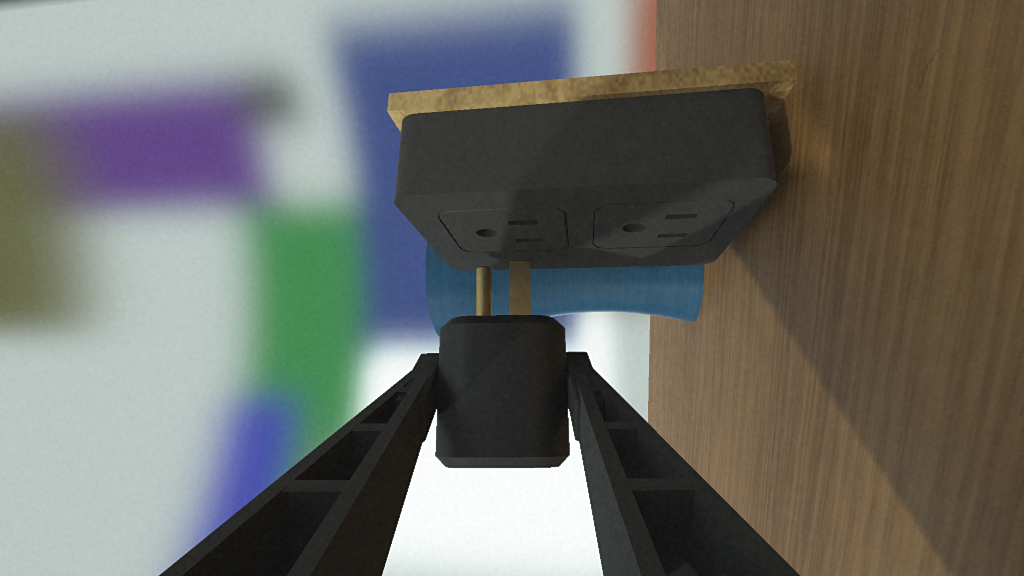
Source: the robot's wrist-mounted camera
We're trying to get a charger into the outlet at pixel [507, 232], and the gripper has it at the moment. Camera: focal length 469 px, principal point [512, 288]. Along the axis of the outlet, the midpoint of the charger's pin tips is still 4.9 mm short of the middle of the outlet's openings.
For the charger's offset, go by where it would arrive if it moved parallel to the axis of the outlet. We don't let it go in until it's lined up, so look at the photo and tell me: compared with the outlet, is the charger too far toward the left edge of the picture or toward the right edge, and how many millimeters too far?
Toward the left edge, 1.0 mm

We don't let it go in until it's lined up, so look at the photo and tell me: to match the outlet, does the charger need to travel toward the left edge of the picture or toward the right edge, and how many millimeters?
Toward the right edge, 1.0 mm

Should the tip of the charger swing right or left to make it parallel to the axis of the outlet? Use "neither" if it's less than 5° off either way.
neither

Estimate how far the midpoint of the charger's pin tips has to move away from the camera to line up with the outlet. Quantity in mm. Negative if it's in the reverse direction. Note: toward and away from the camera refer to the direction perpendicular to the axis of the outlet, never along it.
-16.8

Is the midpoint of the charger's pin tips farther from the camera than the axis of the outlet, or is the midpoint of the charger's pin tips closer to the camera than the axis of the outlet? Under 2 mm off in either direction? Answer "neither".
Farther

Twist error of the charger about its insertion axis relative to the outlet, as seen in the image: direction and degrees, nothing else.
clockwise 7°

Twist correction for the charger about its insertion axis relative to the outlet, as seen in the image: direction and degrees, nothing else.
counterclockwise 7°
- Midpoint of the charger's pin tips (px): [503, 267]
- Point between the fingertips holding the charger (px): [504, 369]
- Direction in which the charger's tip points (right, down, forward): [-0.01, -0.96, 0.29]
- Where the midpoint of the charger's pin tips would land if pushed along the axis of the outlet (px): [503, 252]
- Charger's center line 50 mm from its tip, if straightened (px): [498, 437]
